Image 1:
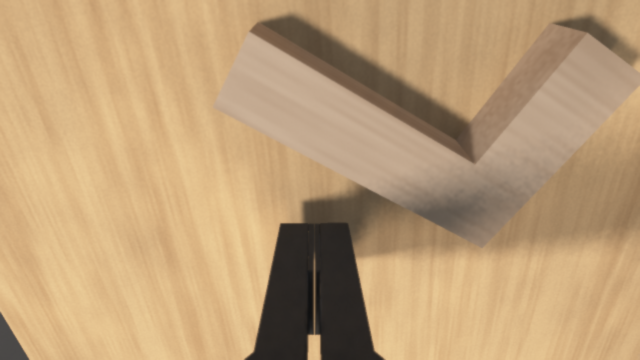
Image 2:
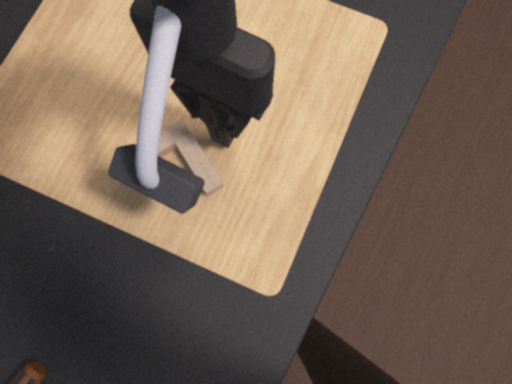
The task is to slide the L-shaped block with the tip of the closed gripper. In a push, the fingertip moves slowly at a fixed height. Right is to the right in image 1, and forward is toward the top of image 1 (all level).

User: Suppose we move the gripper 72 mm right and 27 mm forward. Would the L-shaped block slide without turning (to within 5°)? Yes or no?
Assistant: No
